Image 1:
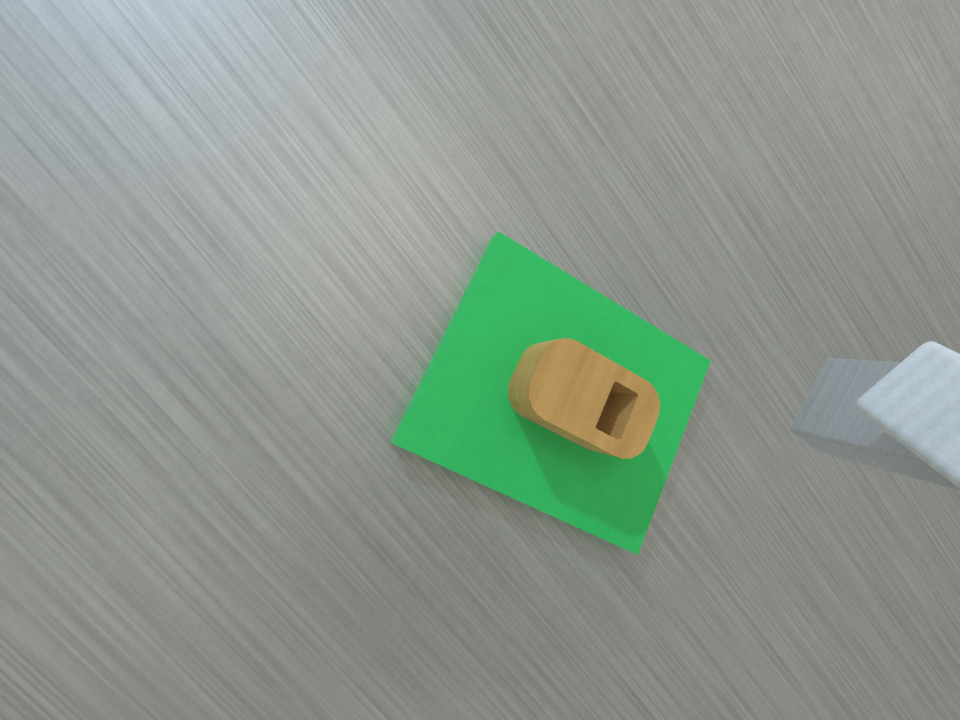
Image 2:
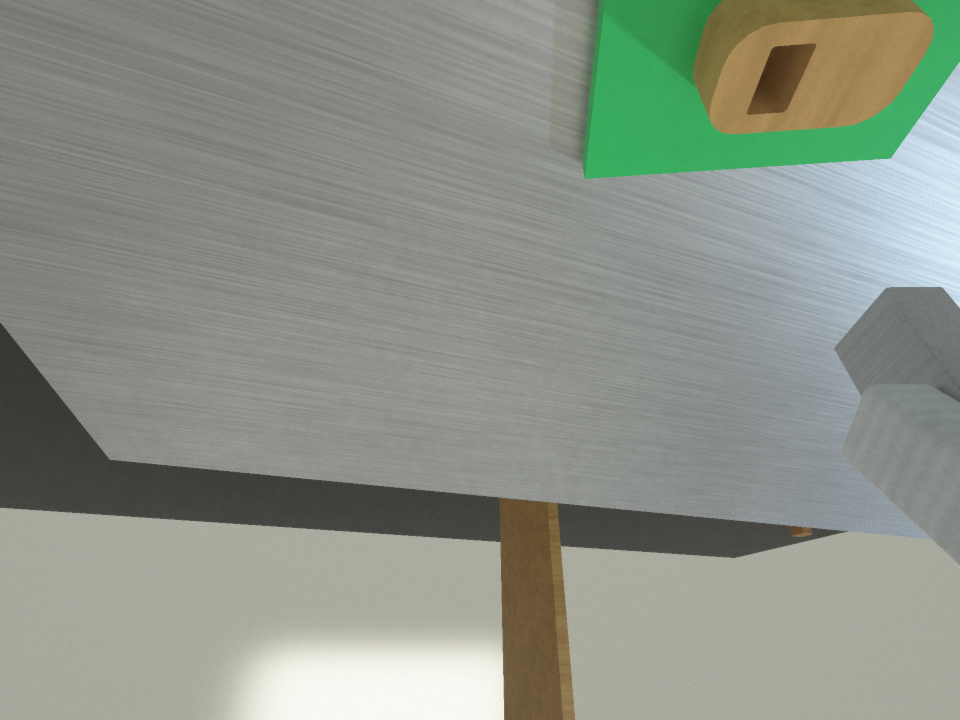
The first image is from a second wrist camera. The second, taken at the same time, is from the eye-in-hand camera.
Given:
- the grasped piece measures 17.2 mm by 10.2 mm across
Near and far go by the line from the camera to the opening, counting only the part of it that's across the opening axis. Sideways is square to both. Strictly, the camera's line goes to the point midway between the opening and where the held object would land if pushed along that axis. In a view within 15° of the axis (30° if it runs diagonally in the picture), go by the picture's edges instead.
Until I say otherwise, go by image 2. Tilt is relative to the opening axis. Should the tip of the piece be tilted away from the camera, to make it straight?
No

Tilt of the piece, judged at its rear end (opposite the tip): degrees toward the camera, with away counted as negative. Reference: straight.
5°

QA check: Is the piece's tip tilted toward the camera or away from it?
The tip is tilted 5° away from the camera.

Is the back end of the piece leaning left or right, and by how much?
Right, 5°

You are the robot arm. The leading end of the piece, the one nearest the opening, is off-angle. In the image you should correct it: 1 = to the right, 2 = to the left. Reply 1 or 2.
1

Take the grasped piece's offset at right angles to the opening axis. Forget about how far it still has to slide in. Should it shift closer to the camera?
Yes

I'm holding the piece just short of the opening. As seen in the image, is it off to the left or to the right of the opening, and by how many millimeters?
To the left, 4.5 mm

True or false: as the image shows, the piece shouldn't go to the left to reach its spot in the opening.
True

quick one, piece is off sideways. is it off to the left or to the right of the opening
to the left

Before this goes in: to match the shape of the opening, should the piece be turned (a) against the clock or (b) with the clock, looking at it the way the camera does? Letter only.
a

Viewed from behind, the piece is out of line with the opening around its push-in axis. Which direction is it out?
Clockwise

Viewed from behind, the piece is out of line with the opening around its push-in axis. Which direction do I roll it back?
Counterclockwise
